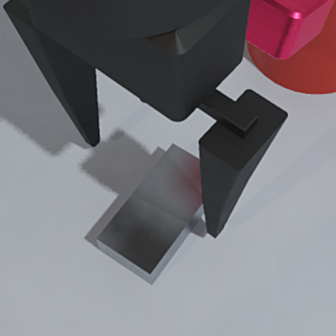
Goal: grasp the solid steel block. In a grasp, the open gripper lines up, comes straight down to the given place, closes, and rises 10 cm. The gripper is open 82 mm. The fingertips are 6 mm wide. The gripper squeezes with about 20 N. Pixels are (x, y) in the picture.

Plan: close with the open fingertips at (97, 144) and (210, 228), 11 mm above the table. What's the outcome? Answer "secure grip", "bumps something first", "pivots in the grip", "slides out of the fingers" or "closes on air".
secure grip
